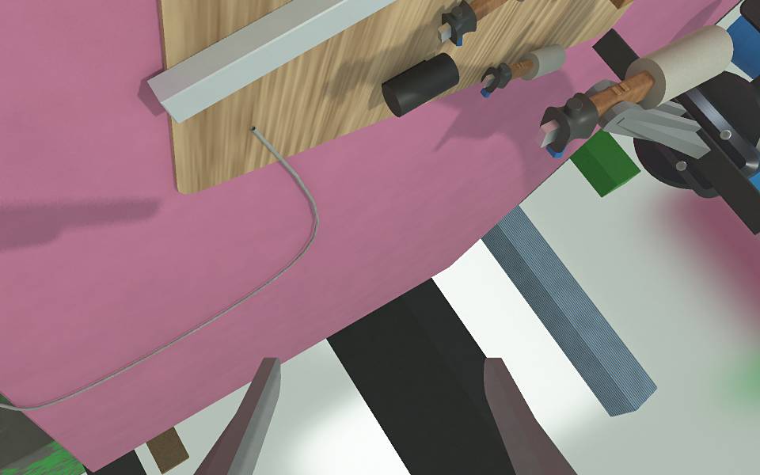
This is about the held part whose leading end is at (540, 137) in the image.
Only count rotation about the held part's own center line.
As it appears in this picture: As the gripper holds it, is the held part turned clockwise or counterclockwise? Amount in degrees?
counterclockwise, 5 deg
